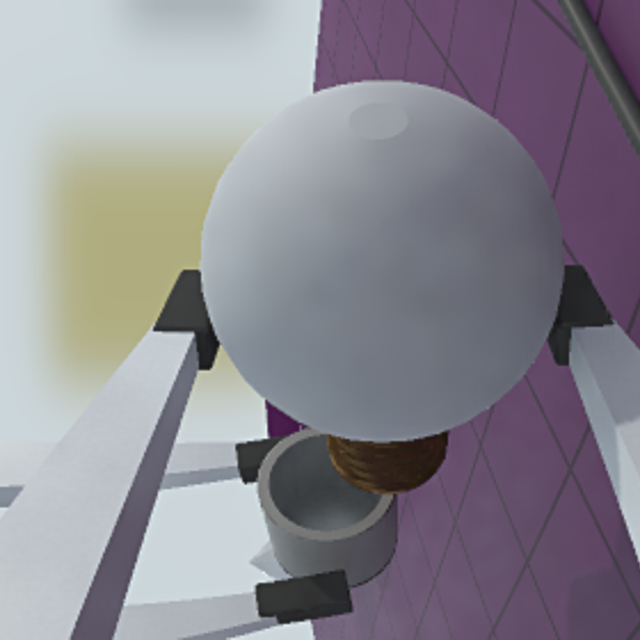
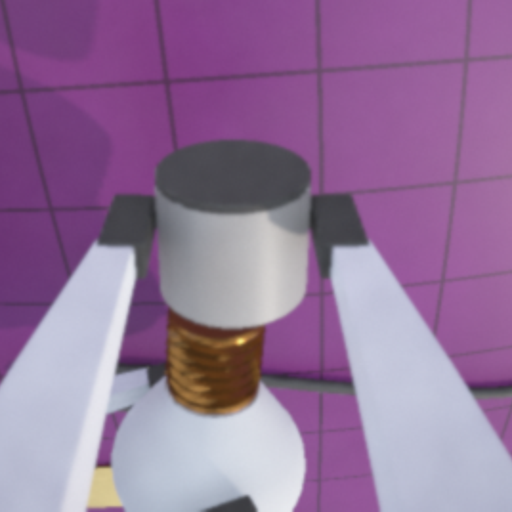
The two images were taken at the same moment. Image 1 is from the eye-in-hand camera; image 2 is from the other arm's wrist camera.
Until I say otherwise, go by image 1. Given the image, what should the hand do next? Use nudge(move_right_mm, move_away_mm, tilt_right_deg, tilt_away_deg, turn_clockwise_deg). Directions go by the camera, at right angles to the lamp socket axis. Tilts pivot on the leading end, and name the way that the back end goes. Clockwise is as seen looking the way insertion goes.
nudge(-14.2, 2.4, 0, 4, 0)
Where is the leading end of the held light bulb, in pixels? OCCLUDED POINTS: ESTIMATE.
[388, 444]
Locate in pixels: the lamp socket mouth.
[326, 481]
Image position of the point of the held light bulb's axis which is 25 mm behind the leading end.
[386, 381]
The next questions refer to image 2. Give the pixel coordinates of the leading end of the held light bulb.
[216, 311]
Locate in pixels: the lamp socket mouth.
[233, 284]
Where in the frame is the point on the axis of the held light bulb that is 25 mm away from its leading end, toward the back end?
[212, 383]
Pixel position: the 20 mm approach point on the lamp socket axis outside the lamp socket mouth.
[233, 352]
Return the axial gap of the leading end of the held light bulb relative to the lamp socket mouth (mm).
17.7
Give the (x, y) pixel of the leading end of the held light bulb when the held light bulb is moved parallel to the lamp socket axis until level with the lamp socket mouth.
[215, 252]
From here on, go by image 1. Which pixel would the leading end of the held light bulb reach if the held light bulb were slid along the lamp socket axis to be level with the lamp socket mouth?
[388, 485]
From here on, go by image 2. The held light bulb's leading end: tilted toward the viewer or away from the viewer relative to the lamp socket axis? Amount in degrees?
1° away
